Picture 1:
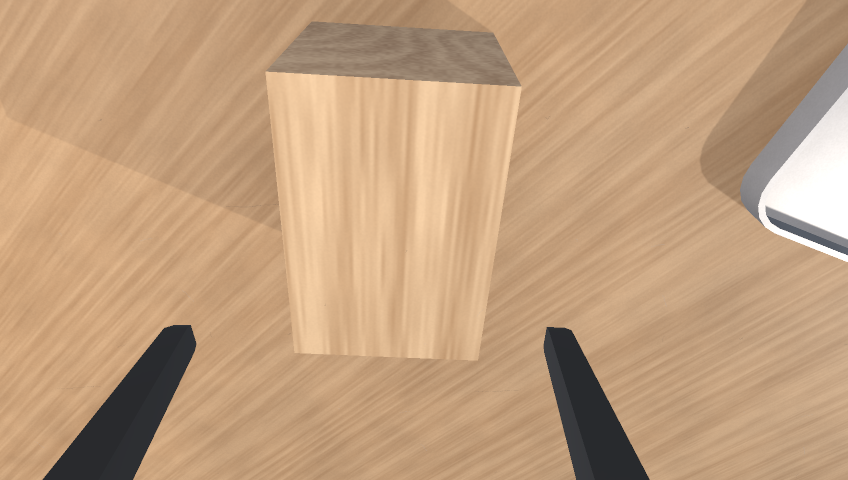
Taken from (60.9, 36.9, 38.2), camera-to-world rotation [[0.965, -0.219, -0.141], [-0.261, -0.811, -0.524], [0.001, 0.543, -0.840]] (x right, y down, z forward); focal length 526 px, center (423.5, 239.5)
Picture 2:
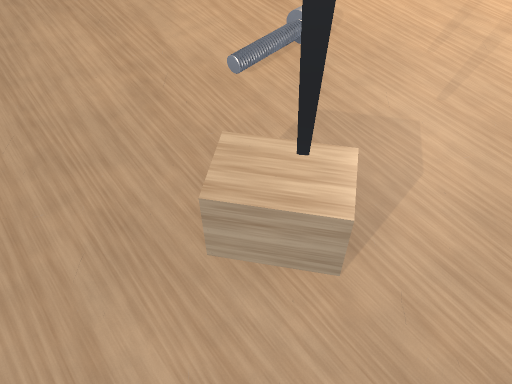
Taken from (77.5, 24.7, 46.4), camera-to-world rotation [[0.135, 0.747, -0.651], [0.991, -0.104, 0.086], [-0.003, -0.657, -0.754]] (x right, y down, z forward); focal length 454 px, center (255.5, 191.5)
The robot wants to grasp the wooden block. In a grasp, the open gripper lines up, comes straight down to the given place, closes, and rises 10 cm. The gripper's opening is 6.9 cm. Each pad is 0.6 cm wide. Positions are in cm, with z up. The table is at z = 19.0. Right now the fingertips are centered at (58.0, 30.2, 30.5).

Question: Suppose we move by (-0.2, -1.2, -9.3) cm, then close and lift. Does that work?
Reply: Yes
